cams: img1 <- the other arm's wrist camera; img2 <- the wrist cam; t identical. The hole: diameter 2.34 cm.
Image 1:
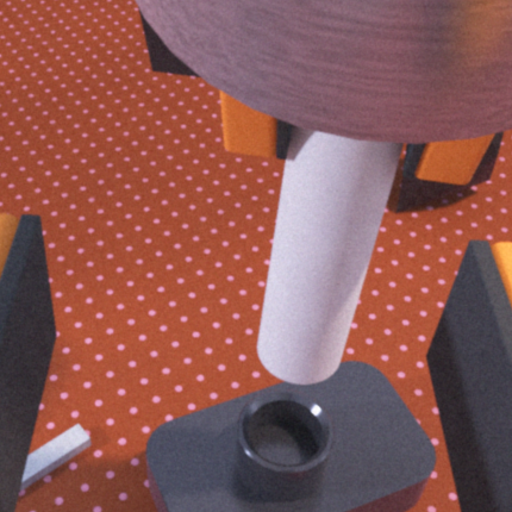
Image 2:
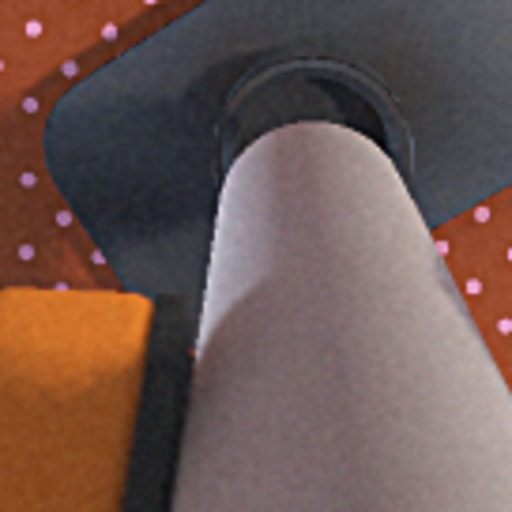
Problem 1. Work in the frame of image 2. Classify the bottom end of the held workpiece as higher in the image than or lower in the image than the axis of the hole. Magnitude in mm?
Lower, 0.3 mm
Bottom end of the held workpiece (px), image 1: (299, 350)
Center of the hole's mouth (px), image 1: (285, 428)
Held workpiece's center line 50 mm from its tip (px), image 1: (329, 211)
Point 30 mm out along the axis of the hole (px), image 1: (295, 369)
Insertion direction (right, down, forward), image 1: [-0.01, 0.67, 0.74]
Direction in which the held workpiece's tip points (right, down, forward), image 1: [-0.04, 0.67, 0.75]
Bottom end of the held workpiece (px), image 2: (313, 214)
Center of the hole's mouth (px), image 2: (312, 156)
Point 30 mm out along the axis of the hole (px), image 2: (313, 196)
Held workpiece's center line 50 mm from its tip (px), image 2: (334, 344)
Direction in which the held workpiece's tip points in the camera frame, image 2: [-0.01, -0.37, 0.93]
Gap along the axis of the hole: 39.3 mm
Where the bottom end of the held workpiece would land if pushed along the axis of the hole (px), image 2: (311, 158)
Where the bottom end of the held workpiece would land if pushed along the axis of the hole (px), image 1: (285, 429)
